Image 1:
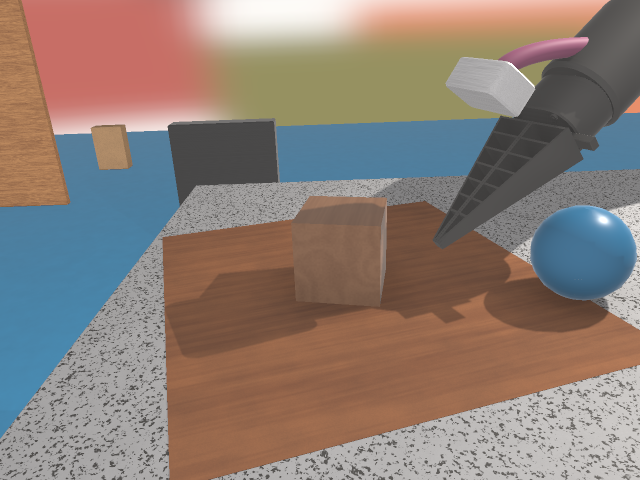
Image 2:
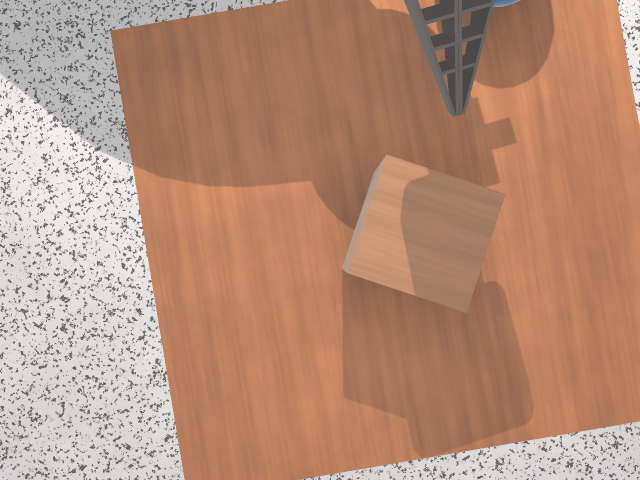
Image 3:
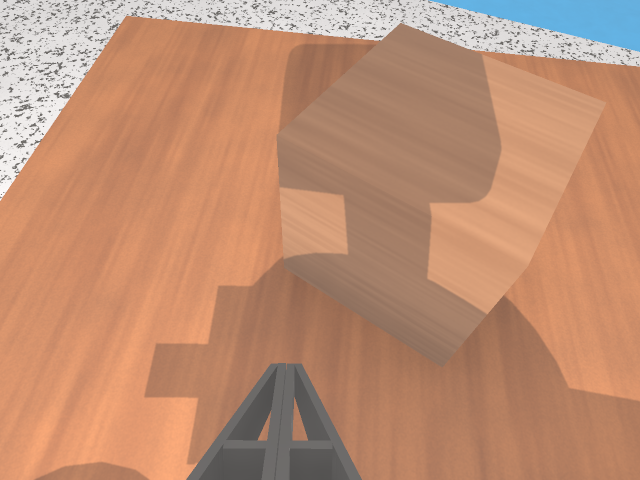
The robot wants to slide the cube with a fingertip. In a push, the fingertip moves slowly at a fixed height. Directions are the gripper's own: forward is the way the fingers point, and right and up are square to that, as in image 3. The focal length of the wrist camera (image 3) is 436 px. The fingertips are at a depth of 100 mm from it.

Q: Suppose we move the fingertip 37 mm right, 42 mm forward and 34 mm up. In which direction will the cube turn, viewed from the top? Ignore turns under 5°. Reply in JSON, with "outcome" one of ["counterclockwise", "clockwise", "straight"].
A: {"outcome": "straight"}

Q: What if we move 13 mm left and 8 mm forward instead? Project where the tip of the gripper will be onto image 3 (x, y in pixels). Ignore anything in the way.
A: (233, 358)

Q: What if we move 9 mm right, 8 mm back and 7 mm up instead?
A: (327, 373)

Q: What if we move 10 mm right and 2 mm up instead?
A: (330, 372)
